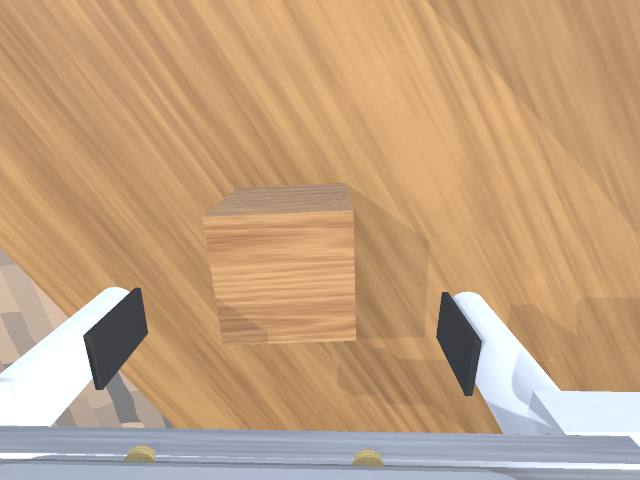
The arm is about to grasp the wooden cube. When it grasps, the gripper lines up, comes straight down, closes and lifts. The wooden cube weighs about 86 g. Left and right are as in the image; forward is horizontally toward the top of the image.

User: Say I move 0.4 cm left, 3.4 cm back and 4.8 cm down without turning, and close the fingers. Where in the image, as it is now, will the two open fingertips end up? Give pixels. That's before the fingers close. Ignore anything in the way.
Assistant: [194, 322] and [392, 325]

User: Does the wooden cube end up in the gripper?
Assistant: No

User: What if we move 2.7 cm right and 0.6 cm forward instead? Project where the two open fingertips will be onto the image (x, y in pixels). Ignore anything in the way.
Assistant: [228, 295] and [527, 299]

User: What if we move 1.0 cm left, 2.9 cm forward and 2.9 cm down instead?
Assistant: [141, 202] and [395, 205]
